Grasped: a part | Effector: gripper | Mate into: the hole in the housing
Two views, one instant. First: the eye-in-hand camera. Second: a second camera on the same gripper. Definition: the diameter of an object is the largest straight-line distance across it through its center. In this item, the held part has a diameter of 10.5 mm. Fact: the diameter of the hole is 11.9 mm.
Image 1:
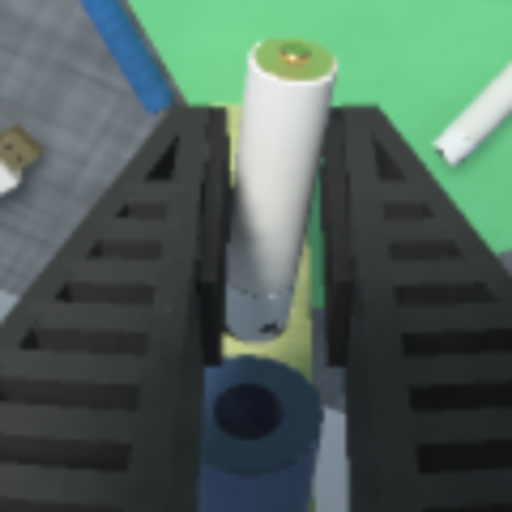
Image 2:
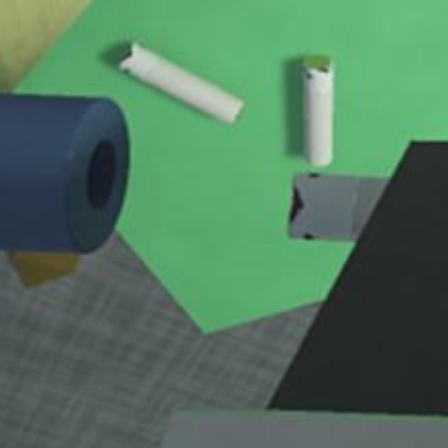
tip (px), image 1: (251, 318)
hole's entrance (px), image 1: (247, 411)
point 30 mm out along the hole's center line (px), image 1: (254, 297)
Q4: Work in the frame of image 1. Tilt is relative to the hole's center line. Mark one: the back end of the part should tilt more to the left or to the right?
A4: left
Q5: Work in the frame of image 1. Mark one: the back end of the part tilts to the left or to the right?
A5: right
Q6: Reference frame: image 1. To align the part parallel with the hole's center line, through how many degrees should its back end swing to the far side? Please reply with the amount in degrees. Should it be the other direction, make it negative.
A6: -4
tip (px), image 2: (290, 204)
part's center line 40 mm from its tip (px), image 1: (289, 86)
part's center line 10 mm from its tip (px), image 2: (353, 208)
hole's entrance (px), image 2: (102, 174)
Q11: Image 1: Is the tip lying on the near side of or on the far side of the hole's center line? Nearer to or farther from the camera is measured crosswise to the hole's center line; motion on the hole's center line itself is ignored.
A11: near side
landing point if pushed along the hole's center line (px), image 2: (87, 196)
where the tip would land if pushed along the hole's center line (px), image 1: (244, 439)
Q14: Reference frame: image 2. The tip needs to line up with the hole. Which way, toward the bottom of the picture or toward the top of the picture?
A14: up
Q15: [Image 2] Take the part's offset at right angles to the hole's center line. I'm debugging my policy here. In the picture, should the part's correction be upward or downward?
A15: Upward
